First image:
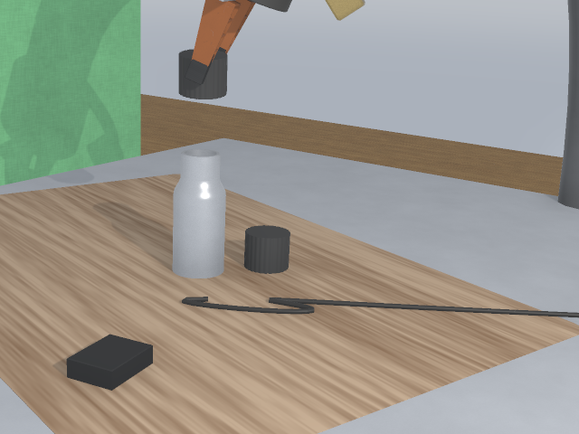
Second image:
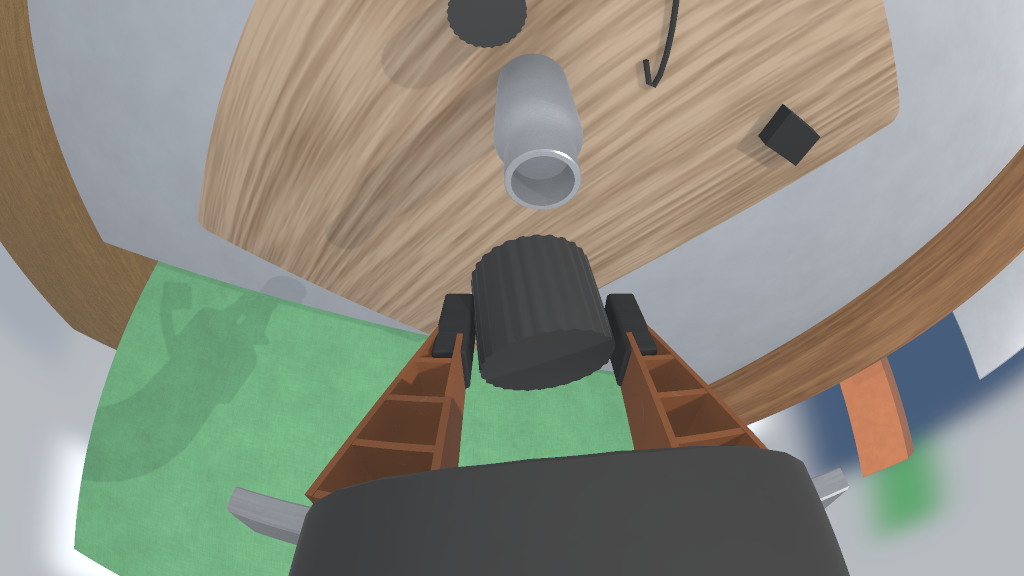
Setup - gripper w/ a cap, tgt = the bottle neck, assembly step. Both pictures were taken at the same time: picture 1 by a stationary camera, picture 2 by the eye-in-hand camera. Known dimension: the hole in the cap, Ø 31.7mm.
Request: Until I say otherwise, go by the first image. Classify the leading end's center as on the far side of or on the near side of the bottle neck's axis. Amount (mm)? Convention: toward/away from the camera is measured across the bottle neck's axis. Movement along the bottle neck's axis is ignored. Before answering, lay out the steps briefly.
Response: The first image: leading end at (202, 92), bottle neck at (200, 152)
The second image: leading end at (530, 276), bottle neck at (543, 182)
Let g be the gap along the axis, d the offset away from the first image's camera, and s the offset to the right in the first image
s ≈ 0.6 mm
In the first image it looks 47.0 mm out along the axis: 0.98 g + 0.2 d = 47.0
In the second image it looks -6.5 mm across the axis (right is positive): -1.0 d - 0.09 s = -6.5
Solving: g = 46.6 mm, d = 6.4 mm
Answer: 6.4 mm to the far side
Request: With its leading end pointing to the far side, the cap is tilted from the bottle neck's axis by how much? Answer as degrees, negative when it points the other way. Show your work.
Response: If it were straight, the cap would be seen about 82° from end-on
It's seen about 74° from end-on
Its back end leans 82 - 74 = 8° to the near side, so its leading end points to the far side
Answer: 8
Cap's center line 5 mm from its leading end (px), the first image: (202, 86)
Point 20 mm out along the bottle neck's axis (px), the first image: (201, 127)
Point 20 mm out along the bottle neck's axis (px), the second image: (546, 216)
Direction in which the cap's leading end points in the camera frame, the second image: [-0.14, -0.80, 0.59]
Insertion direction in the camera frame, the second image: [0.00, -0.82, 0.58]
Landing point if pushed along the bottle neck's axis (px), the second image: (526, 183)
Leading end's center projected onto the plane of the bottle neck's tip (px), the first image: (201, 151)
